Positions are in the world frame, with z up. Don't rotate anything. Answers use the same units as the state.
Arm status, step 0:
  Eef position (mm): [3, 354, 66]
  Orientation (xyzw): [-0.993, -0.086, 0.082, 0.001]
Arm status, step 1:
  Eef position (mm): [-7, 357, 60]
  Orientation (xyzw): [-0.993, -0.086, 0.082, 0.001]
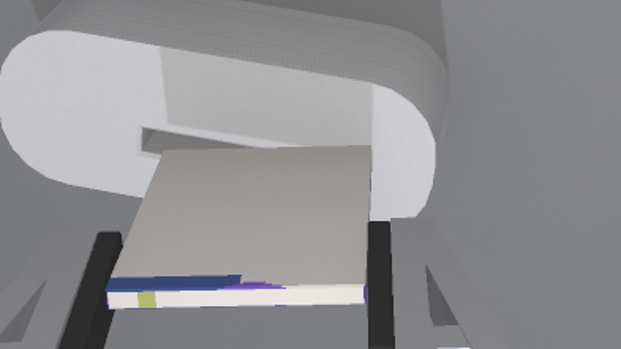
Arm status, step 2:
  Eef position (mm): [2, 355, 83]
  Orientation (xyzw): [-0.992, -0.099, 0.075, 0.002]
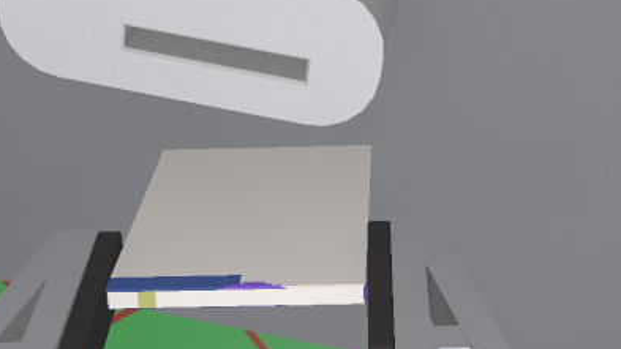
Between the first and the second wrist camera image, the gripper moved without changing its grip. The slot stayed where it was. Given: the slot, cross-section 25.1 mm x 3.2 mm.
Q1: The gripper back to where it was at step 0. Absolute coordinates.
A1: [3, 354, 66]
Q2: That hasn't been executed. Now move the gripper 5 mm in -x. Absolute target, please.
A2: [-3, 355, 83]
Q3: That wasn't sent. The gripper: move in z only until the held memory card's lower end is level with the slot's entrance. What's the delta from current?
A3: [0, 0, -24]
